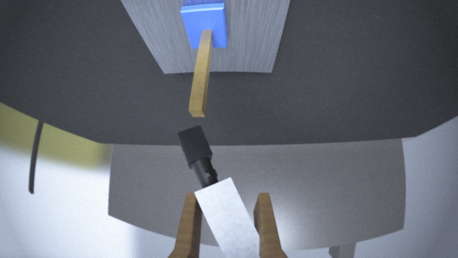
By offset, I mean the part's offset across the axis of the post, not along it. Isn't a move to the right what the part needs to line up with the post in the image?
Yes
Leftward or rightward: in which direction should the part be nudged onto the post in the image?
Rightward
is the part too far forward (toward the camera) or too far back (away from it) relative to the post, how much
too far back, 9.0 mm
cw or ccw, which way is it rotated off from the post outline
cw
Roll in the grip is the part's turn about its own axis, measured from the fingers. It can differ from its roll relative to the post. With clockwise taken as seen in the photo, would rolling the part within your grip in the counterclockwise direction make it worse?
No
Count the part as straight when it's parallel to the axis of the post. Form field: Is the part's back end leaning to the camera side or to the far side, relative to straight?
The back end leans 10° to the camera side.
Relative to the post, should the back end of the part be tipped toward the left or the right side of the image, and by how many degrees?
Toward the left side, 25 degrees
